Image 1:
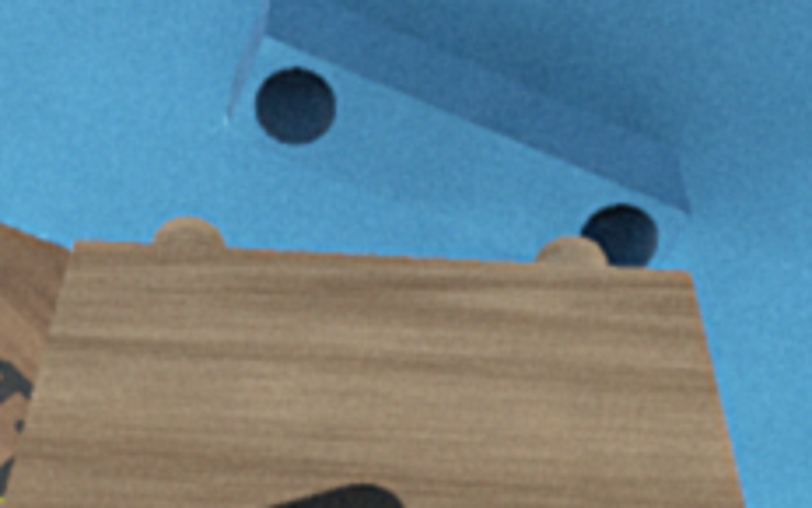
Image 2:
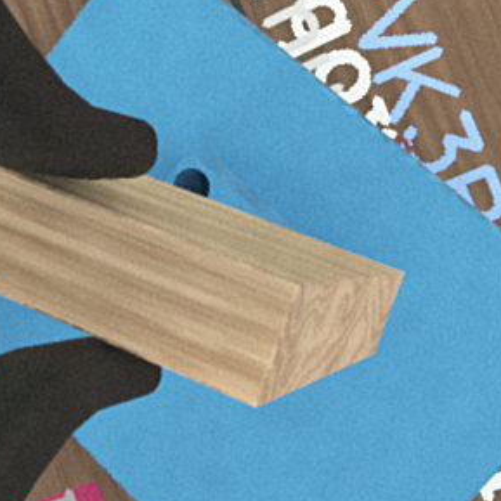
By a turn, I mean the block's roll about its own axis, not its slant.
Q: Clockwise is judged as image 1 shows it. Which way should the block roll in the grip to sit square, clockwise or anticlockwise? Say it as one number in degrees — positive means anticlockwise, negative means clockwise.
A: 22
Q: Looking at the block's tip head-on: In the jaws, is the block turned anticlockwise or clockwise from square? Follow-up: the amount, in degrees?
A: Anticlockwise, 22°
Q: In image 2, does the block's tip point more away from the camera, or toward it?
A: Away
